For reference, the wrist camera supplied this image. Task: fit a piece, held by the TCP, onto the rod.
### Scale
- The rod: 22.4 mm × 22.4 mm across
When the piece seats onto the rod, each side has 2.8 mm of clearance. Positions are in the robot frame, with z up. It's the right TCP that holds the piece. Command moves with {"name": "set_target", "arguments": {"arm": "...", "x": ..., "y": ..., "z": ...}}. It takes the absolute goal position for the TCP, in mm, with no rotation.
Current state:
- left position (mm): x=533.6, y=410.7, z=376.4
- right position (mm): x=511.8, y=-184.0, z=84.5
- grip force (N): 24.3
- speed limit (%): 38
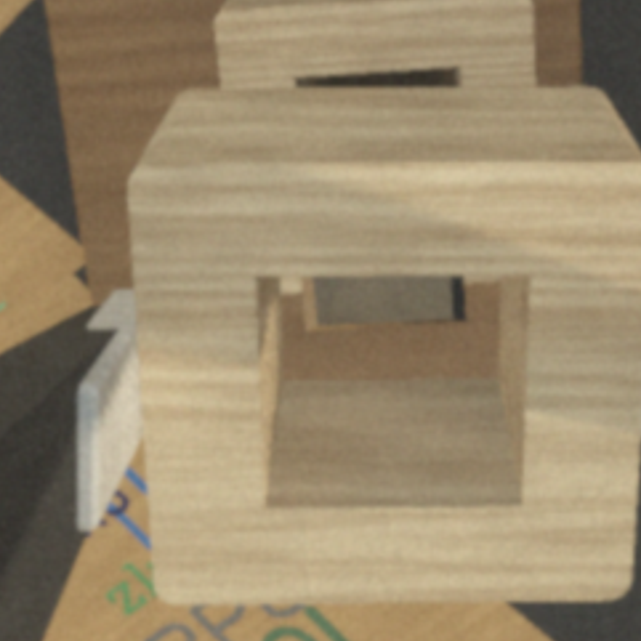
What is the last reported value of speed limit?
38%
